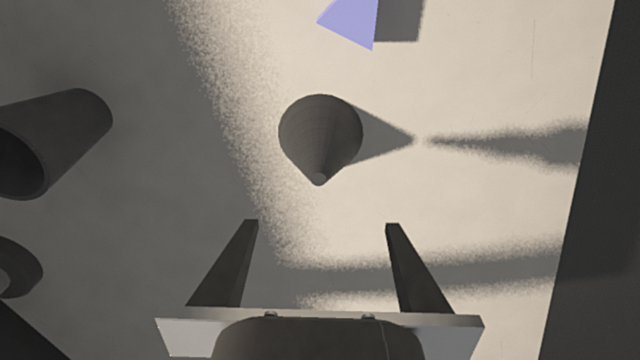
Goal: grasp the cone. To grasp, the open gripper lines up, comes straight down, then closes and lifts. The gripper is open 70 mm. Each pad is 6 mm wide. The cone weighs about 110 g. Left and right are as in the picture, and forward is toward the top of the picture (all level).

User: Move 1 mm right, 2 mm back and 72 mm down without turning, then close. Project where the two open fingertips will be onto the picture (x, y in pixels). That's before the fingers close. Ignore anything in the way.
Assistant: (278, 163) and (371, 165)

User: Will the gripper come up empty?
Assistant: No
